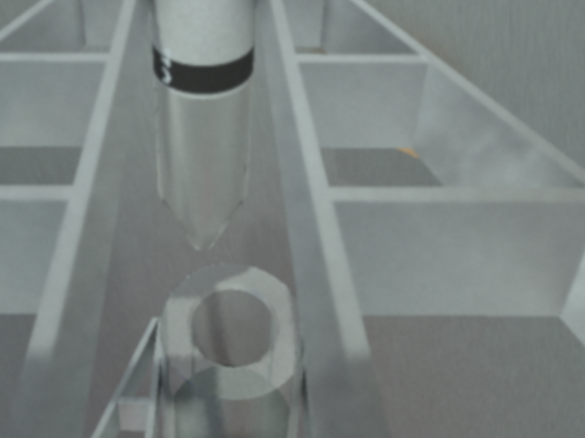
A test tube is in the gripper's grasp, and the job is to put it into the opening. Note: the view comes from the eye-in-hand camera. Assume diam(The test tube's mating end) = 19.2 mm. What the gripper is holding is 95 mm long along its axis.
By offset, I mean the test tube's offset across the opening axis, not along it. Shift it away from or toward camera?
Away
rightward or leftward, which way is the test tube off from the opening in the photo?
leftward
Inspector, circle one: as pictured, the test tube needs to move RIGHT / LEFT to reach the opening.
Right
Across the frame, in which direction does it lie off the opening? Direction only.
left
